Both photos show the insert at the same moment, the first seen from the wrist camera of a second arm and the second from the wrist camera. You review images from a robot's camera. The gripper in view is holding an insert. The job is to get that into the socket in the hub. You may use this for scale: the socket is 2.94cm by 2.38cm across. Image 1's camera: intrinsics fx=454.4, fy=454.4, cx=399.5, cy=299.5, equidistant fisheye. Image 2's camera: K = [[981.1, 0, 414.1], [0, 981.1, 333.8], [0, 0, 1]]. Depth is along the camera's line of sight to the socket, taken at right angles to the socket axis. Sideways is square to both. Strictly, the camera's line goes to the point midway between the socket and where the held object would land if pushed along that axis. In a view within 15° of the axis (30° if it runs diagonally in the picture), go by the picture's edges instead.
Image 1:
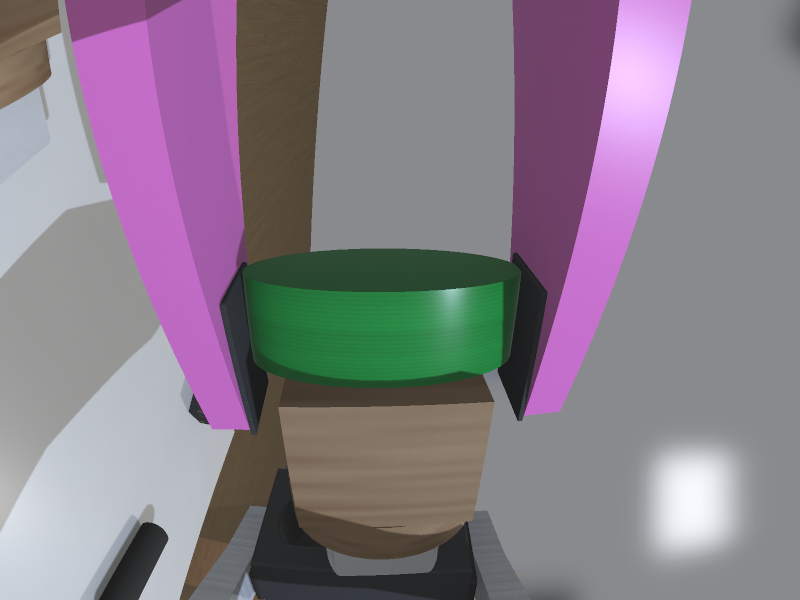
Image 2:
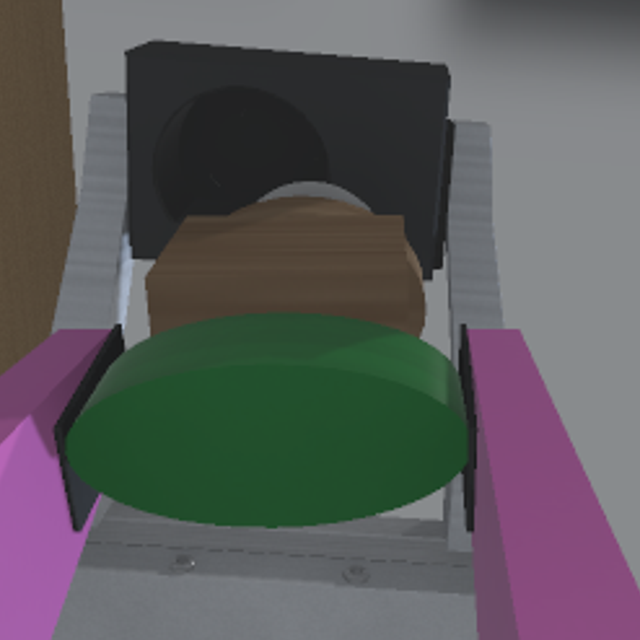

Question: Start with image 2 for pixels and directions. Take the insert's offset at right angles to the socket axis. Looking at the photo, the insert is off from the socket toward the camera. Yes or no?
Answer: No
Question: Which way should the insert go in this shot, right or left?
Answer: It should go left.
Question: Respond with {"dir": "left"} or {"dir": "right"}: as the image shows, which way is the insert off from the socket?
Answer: {"dir": "right"}
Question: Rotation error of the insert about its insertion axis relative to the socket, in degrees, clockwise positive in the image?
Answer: -5
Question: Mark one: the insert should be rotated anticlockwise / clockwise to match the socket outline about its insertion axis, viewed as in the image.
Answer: clockwise
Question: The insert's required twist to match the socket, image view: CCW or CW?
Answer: CW
